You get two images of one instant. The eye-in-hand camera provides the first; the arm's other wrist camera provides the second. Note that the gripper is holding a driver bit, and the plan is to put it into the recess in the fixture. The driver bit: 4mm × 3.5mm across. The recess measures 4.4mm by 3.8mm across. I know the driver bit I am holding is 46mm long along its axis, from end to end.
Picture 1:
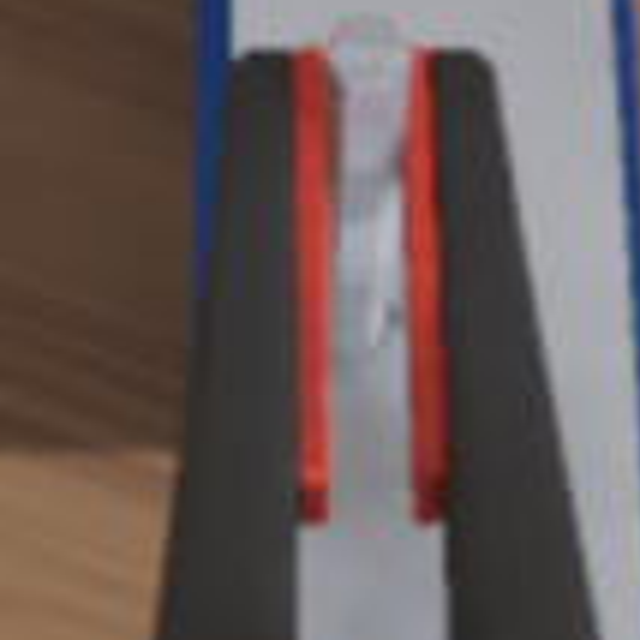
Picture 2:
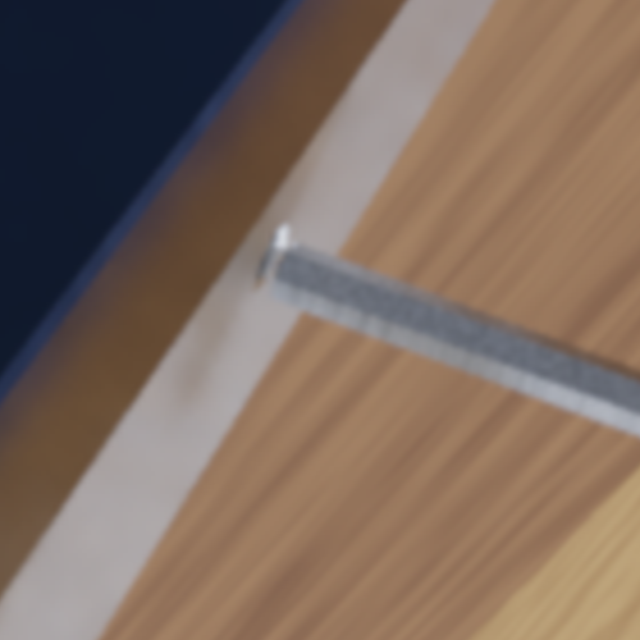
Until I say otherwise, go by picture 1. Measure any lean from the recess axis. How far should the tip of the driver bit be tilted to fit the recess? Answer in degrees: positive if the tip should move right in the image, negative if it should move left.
-2°
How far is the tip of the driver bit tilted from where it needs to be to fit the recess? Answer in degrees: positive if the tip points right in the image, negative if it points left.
+2°
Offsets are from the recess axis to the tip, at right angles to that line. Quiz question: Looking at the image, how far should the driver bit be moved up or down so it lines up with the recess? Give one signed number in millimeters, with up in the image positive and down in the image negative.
+1.0 mm
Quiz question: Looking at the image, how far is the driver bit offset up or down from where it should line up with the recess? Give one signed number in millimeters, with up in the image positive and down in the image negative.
-1.0 mm
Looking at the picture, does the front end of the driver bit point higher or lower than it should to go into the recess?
lower
